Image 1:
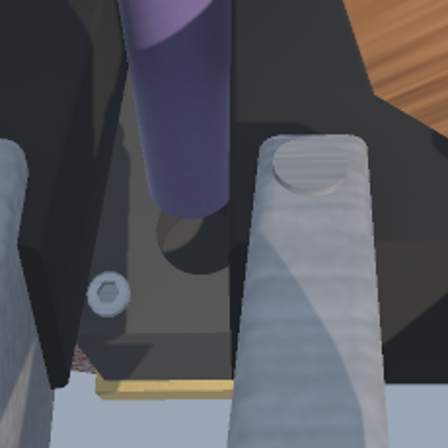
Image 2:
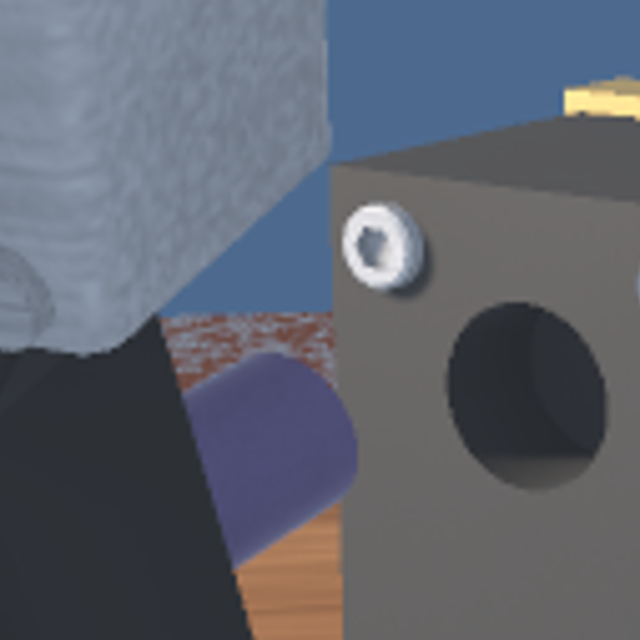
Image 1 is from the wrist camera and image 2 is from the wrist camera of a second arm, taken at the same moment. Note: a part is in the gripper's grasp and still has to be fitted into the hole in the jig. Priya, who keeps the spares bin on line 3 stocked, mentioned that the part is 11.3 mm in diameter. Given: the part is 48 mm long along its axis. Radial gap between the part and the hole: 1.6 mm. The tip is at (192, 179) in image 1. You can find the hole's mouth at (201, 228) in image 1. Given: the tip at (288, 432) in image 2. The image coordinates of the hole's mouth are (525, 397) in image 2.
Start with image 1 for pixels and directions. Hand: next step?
Swing the part's tail end 9 degrees nearer to the camera, pivoting on its tip. Move the part 3.5 mm further from the camera. Then push it straight in.
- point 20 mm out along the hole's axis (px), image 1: (195, 179)
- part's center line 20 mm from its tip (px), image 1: (183, 80)
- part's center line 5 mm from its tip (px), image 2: (241, 460)
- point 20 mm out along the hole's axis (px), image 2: (368, 456)
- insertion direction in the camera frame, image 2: [0.48, -0.30, 0.83]
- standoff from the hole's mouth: 28.4 mm
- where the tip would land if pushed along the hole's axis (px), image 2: (523, 351)
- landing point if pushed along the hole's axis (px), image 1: (202, 250)
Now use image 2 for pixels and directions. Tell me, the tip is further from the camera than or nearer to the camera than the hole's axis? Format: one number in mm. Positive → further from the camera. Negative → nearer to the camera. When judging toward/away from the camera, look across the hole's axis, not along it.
-1.3
